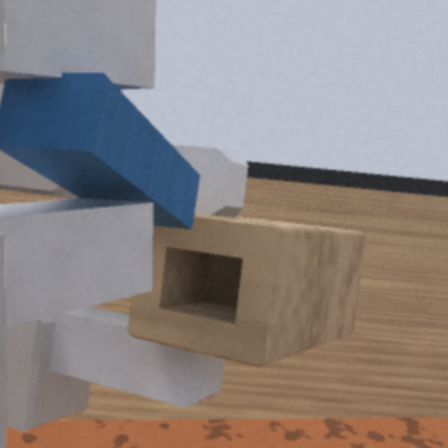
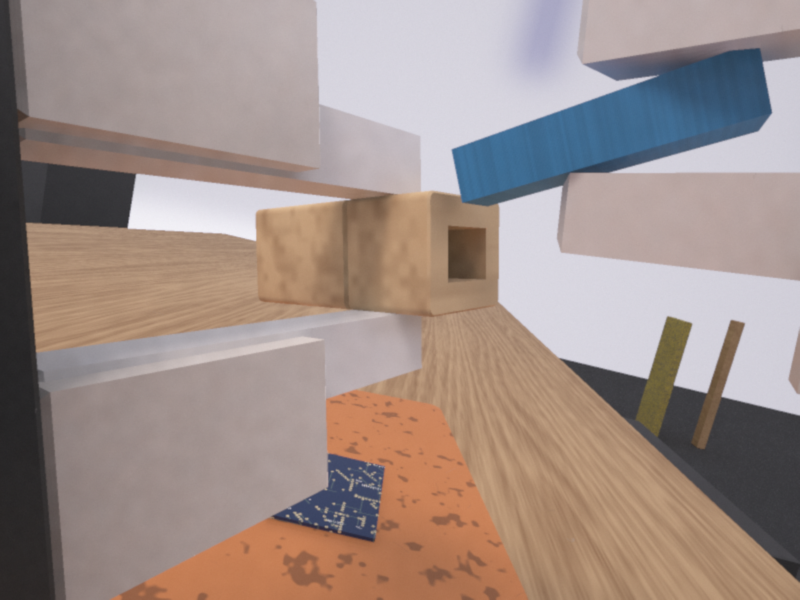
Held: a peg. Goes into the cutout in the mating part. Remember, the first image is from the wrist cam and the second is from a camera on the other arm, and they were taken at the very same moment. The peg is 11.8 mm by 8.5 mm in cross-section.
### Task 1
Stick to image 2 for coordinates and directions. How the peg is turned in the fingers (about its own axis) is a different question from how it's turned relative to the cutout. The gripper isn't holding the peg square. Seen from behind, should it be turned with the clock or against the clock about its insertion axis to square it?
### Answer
It should be turned against the clock.
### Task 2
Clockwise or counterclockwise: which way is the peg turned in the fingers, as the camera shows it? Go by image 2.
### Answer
clockwise
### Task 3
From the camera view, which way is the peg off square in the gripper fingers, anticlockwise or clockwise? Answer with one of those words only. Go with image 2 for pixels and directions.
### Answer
clockwise
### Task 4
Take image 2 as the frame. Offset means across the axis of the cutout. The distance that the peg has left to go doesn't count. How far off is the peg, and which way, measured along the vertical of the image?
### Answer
12.8 mm toward the top
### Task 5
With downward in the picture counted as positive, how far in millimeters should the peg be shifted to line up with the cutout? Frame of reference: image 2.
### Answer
+12.8 mm
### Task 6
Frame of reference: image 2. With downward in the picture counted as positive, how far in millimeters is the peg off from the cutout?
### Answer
-12.8 mm
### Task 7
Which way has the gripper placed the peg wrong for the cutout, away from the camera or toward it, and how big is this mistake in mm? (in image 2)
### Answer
Toward the camera, 5.4 mm.
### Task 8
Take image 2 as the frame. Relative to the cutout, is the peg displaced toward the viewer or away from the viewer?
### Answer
Toward the viewer
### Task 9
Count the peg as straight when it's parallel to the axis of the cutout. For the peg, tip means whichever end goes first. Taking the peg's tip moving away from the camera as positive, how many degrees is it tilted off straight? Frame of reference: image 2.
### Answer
-10°
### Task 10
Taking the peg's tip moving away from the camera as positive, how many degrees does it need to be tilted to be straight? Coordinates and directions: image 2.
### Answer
10°
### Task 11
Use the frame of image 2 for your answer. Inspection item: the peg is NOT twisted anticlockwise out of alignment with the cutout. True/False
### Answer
False
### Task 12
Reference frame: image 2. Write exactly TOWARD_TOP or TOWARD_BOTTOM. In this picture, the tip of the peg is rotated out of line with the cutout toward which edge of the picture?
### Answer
TOWARD_BOTTOM
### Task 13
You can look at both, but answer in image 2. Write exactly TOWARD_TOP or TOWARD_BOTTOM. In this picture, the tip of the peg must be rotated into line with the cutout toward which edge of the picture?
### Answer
TOWARD_TOP
